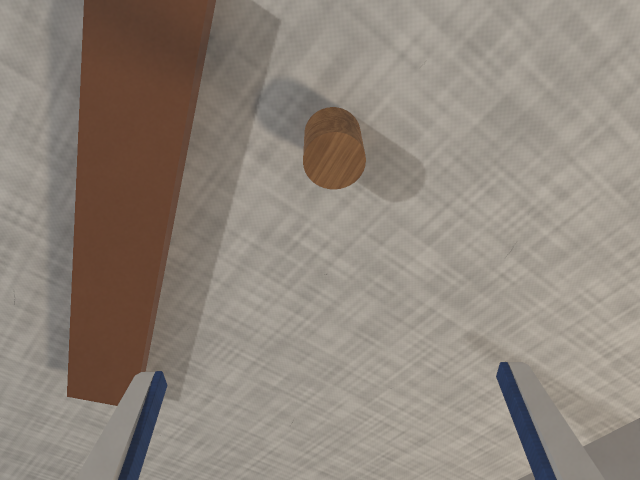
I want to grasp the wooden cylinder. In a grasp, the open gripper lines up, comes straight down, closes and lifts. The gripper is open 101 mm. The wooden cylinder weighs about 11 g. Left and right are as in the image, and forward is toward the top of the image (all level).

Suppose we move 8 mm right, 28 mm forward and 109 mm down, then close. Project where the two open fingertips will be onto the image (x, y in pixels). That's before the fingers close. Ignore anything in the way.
(232, 144) and (452, 136)

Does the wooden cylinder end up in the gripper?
Yes.

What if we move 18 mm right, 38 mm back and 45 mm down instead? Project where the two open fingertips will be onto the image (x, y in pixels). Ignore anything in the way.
(251, 349) and (486, 342)

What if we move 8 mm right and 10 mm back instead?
(197, 398) and (516, 389)

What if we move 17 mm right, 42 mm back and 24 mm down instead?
(243, 395) and (497, 388)

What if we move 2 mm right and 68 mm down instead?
(211, 245) and (450, 238)
